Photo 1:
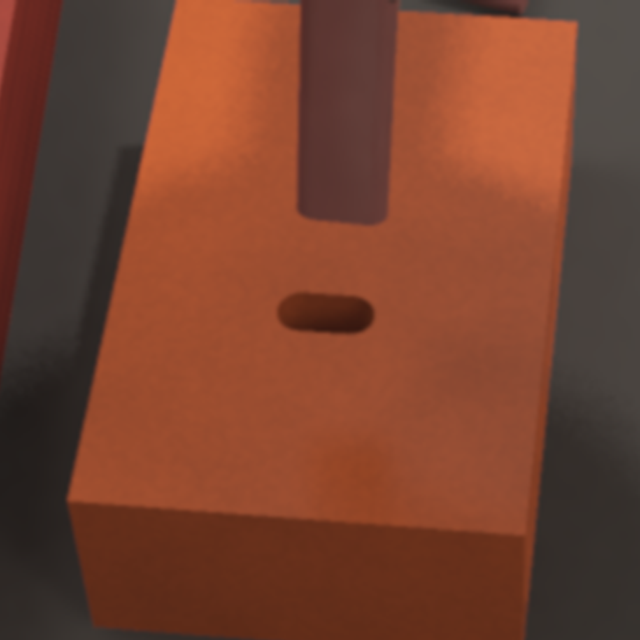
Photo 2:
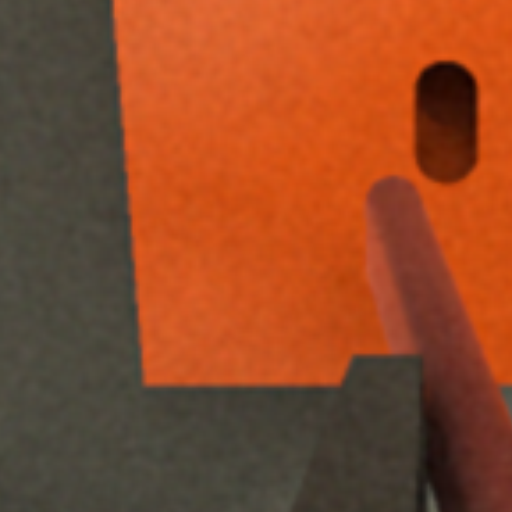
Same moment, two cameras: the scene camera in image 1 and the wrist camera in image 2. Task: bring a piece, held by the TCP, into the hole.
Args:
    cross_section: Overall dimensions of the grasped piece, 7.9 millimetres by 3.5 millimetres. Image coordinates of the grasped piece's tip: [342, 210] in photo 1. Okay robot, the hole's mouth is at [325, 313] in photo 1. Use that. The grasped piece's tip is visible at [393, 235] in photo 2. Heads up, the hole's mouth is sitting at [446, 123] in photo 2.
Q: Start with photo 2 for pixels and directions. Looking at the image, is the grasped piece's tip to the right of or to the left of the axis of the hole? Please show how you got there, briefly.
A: Tip at [393, 235], hole at [446, 123]
Gap along the axis ≈ 17.5 mm
Pushed straight in, it lands at [405, 157]
Its miss has a component of 36.3 px to the left
Scale that way ≈ 13.97 px/mm
Offset = 36.3 / 13.97 = 2.6 mm
So: left

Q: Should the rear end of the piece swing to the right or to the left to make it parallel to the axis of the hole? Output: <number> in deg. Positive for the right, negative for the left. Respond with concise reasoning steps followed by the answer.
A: Tip at [393, 235]
30 mm back along its center line: [471, 459]
If it were straight, that would be at [362, 437]
The difference has a component of 110.9 px to the right
At about 20.8 px/mm, that's 110.9 / 20.8 = 5.3 mm
Its rear end leans asin(5.3 / 30) = 10° that way, so its tip points to the left
So: -10

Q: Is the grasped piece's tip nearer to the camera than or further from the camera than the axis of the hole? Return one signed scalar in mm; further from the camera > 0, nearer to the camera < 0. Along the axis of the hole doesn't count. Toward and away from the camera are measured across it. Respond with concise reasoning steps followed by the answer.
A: Photo 2: tip at [393, 235], hole at [446, 123]
Photo 1: tip at [342, 210], hole at [325, 313]
Let g be the gap along the axis, d the offset away from photo 2's camera, and s the offset to the right in photo 2
s ≈ -2.6 mm
In photo 2 it looks 7.3 mm out along the axis: 0.26 g + 0.96 d + 0.04 s = 7.3
In photo 1 it looks 8.7 mm out along the axis: 0.64 g - 0.23 d + 0.73 s = 8.7
Solving: g = 17.6 mm, d = 2.9 mm
So: +2.9

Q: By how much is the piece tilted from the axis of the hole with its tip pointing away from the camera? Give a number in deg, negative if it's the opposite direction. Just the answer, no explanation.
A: -1
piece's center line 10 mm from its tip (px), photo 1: [345, 114]
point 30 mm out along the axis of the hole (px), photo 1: [309, 78]
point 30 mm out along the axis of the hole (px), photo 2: [434, 263]
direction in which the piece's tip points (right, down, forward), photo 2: [-0.17, -0.43, 0.89]
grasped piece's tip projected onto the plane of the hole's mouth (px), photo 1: [349, 340]
